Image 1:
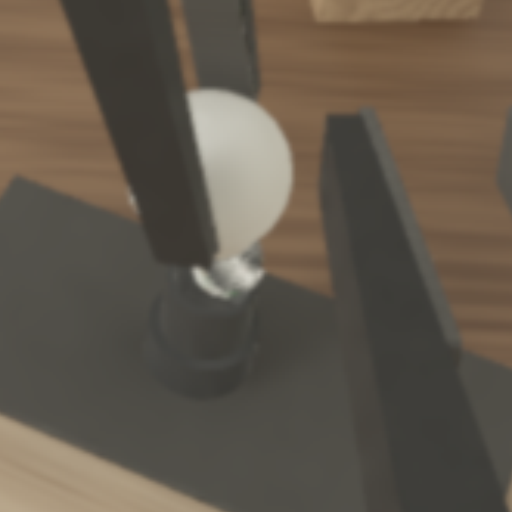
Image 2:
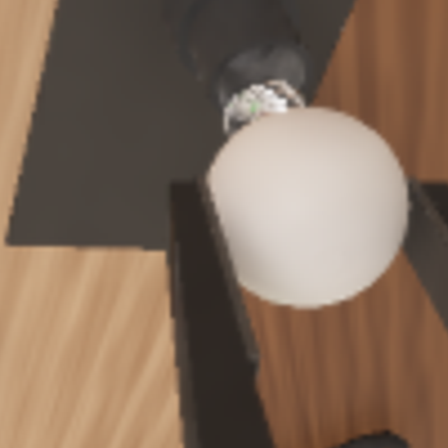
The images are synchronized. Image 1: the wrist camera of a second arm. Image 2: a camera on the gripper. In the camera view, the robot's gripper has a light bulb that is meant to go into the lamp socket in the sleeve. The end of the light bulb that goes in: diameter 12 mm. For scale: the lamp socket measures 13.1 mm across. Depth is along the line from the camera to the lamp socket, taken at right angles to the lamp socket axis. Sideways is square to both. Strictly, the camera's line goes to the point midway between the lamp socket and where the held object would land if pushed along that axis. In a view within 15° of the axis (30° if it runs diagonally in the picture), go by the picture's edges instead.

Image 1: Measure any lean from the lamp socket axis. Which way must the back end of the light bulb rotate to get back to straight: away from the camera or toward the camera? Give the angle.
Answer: Away from the camera, 6°

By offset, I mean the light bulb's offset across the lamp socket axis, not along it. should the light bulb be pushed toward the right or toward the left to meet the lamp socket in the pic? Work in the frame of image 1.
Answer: toward the left

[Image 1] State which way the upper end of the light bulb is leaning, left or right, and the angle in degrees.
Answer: Left, 13 degrees
